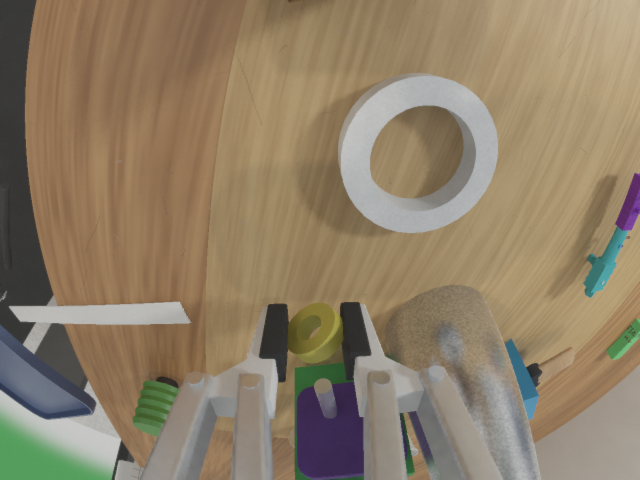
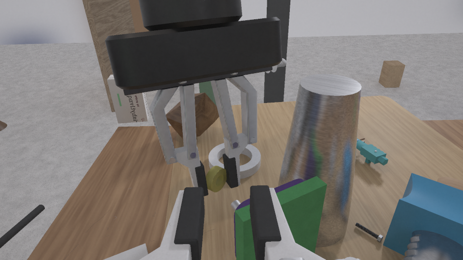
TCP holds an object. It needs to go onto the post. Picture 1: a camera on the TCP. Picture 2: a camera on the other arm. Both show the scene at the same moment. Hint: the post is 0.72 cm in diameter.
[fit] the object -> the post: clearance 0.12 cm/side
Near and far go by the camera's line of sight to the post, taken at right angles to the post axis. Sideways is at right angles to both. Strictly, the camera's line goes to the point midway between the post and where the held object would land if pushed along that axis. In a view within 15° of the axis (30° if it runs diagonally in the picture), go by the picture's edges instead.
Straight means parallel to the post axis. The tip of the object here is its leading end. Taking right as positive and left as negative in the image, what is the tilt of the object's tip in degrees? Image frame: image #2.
22°
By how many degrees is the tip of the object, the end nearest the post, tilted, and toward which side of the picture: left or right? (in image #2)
22° to the right
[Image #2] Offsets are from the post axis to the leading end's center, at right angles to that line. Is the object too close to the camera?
No.
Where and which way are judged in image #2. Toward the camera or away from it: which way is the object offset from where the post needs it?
Away
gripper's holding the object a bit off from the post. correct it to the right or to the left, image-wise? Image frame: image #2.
to the left
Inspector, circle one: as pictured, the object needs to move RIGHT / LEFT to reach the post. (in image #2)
Left
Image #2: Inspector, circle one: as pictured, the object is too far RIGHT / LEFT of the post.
Right
